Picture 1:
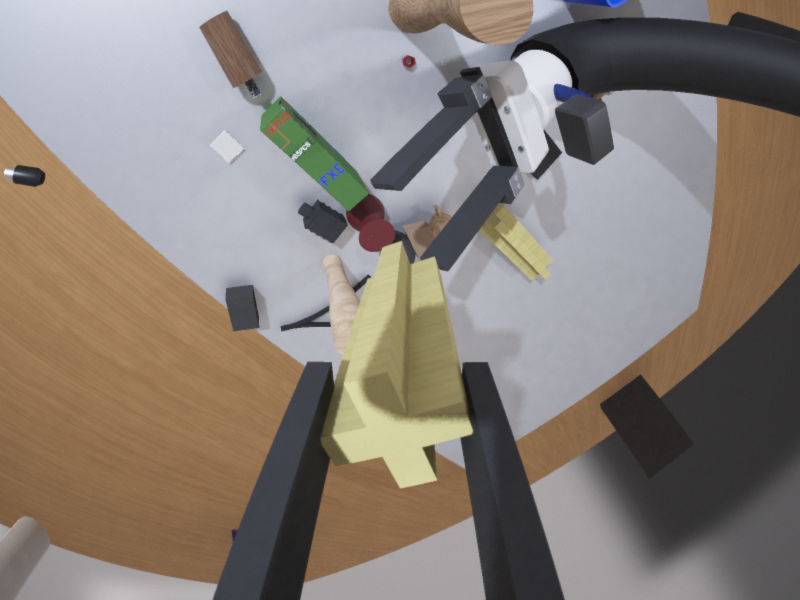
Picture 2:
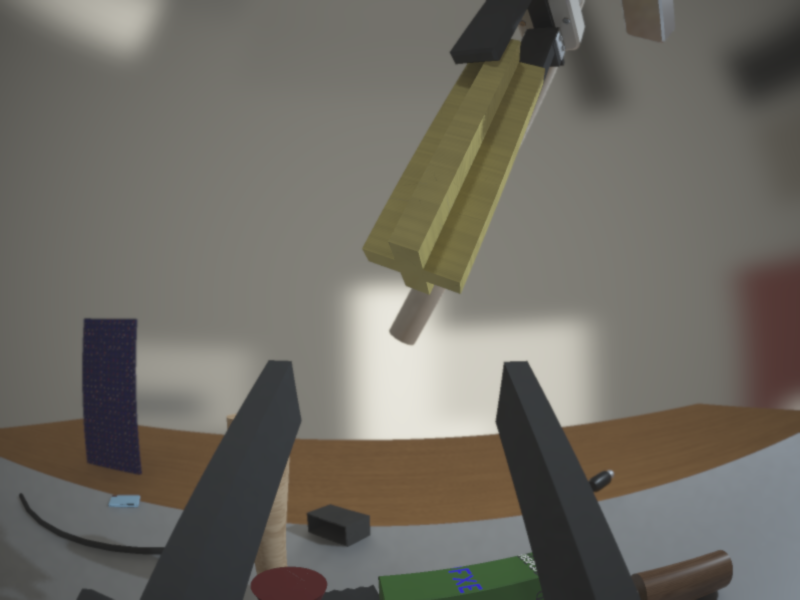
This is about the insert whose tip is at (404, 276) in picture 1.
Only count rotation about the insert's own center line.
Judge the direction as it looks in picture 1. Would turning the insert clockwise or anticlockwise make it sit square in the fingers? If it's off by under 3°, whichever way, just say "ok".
Clockwise
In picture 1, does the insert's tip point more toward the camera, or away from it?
Away
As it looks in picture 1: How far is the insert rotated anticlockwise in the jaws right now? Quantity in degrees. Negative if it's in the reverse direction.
19
